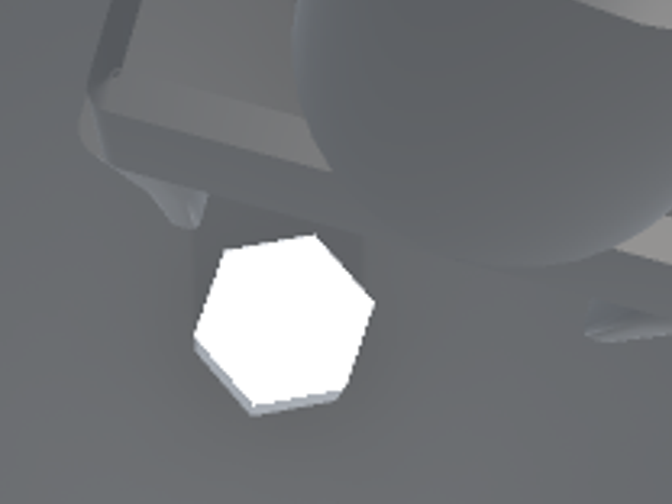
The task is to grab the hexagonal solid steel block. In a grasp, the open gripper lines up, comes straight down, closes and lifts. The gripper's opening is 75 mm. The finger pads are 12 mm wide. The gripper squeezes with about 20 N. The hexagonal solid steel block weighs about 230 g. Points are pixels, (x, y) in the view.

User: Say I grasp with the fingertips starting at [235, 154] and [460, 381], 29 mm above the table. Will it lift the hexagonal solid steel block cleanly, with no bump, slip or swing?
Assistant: No
